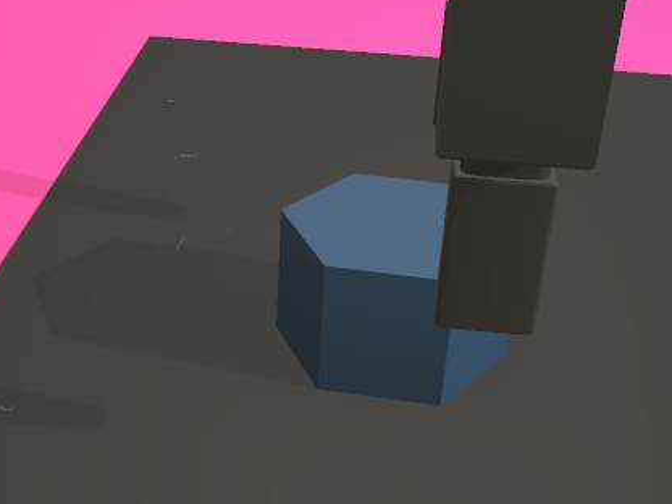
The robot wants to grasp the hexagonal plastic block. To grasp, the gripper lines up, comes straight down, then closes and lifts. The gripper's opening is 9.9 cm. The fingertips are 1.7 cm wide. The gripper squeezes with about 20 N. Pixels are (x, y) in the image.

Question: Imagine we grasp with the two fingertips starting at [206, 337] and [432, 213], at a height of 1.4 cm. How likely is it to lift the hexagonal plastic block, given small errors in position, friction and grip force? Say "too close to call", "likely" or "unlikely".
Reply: too close to call
